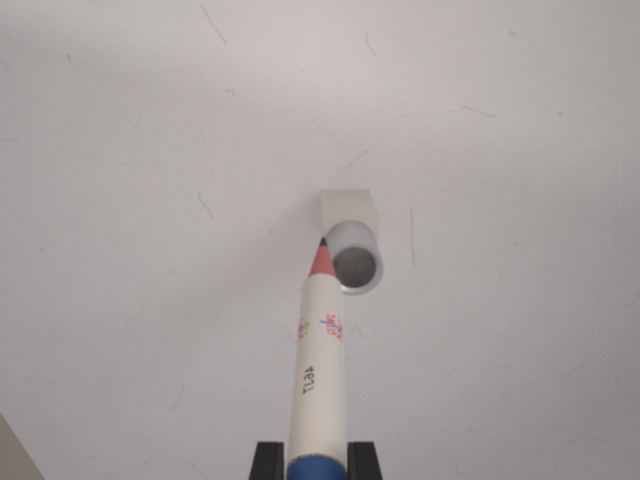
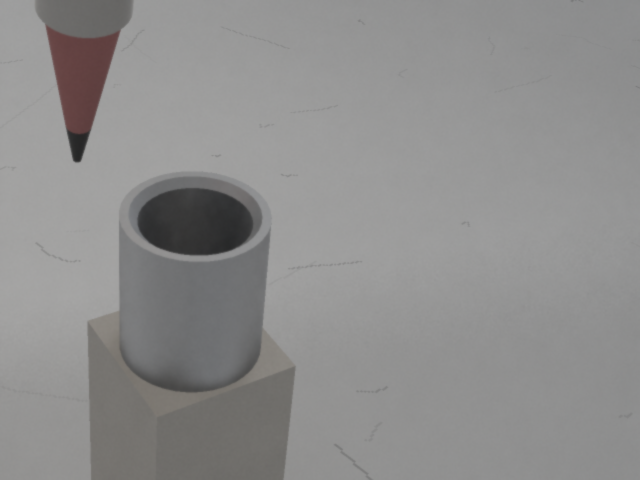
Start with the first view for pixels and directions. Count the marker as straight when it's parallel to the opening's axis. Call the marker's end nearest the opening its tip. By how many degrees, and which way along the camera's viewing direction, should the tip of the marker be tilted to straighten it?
11° away from the camera

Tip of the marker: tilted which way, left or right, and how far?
3° to the right

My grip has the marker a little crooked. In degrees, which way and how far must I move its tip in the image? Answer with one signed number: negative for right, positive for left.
3°

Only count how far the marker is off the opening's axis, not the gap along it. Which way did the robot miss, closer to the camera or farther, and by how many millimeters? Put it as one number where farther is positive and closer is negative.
-20 mm

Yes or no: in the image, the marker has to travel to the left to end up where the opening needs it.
No

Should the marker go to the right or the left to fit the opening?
It should go to the right.

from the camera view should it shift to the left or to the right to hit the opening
to the right
